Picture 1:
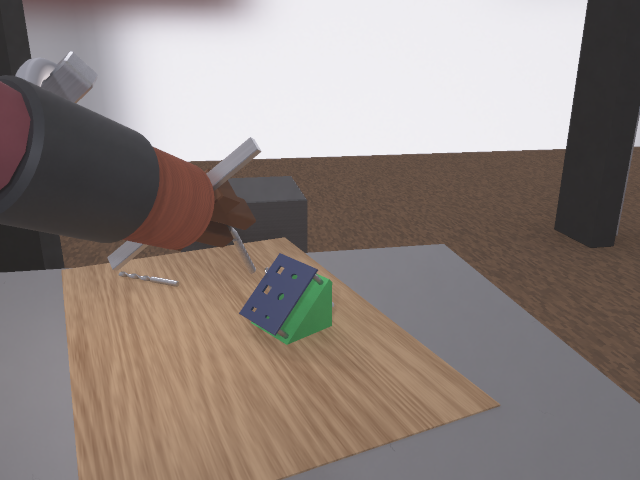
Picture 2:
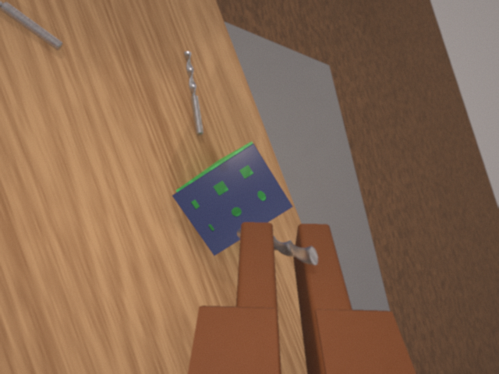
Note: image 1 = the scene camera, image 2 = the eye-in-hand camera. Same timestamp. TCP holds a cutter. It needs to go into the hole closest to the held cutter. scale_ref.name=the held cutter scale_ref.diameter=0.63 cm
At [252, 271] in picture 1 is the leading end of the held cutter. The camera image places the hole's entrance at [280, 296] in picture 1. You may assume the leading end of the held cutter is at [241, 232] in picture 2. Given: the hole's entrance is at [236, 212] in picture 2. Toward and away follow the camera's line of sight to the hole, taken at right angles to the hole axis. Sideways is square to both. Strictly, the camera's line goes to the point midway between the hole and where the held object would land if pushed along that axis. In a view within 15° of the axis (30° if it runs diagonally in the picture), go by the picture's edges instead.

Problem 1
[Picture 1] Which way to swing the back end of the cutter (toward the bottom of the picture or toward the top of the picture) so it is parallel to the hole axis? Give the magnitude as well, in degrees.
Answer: down, 20 degrees
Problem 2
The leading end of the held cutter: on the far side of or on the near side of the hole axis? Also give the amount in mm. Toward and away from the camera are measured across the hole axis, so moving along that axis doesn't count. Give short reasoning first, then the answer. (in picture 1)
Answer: Picture 1: leading end at [252, 271], hole at [280, 296]
Picture 2: leading end at [241, 232], hole at [236, 212]
Let g be the gap along the axis, d the offset away from picture 1's camera, and s the offset downward in picture 1
s ≈ -1.7 mm
In picture 1 it looks 30.7 mm out along the axis: 0.73 g + 0.68 d = 30.7
In picture 2 it looks 12.1 mm out along the axis: 0.25 g - 0.9 d + 0.35 s = 12.1
Solving: g = 43.8 mm, d = -1.9 mm
Answer: near side, 1.9 mm
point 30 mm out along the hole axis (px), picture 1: [260, 280]
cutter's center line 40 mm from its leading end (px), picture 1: [233, 232]
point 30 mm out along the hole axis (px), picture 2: [237, 224]
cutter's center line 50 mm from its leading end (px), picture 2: [279, 244]
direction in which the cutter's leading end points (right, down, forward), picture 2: [-0.33, 0.04, 0.94]
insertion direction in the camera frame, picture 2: [-0.06, -0.17, 0.98]
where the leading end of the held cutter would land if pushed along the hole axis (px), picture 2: [239, 213]
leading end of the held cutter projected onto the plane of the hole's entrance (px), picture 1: [283, 295]
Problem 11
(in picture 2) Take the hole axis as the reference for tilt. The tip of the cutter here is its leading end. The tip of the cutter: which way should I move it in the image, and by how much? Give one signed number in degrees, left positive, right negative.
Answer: -16°
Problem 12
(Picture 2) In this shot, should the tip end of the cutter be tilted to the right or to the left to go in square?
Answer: It should be tilted to the right.
